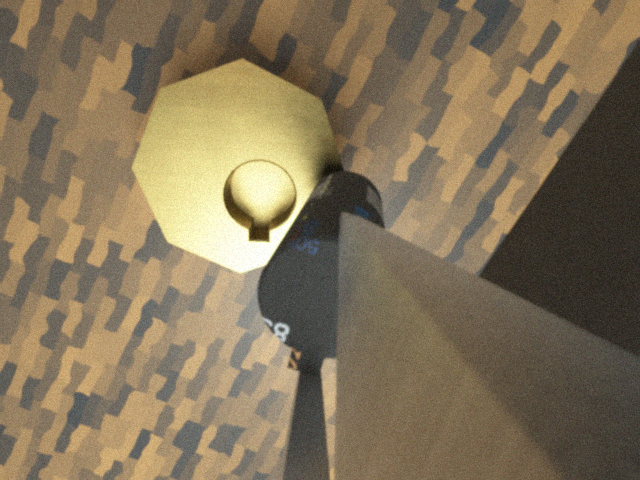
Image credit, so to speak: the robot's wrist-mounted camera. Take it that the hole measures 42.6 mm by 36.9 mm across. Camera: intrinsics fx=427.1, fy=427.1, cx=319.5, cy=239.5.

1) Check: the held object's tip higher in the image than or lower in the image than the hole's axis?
lower
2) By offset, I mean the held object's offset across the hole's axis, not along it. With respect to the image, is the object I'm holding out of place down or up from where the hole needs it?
down
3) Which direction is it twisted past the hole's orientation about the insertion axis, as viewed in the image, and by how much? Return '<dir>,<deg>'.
clockwise,11
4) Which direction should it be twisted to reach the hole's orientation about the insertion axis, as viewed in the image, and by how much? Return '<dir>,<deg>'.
counterclockwise,11
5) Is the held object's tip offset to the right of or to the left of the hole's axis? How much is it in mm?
right, 43.0 mm
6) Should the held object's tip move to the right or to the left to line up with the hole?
left
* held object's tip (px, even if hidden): (345, 207)
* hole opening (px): (260, 196)
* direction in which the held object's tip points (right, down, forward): [0.11, -0.31, 0.94]
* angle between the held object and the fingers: 6°
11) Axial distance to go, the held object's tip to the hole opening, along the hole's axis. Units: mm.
Can't tell exactly when looking along the axis: probably 0 to 22 mm. A look from the side would help.
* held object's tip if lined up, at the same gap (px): (257, 204)
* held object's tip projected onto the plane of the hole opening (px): (341, 199)
